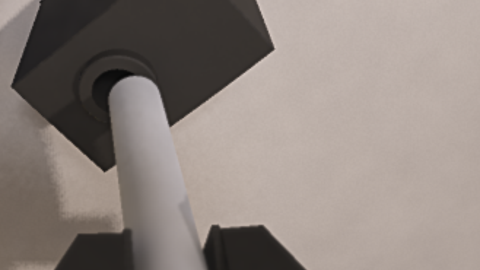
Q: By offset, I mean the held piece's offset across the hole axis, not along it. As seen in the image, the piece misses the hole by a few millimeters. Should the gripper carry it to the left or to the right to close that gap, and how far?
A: To the left, 3.6 mm
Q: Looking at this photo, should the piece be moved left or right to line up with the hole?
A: It should be moved left.
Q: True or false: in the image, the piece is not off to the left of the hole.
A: True
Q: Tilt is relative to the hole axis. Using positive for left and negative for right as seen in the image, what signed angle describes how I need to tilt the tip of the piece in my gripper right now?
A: -6°
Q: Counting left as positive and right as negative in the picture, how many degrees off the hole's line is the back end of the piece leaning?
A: -6°
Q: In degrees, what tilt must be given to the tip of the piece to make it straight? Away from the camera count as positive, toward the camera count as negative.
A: -4°
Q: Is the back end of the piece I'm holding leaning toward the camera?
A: Yes.
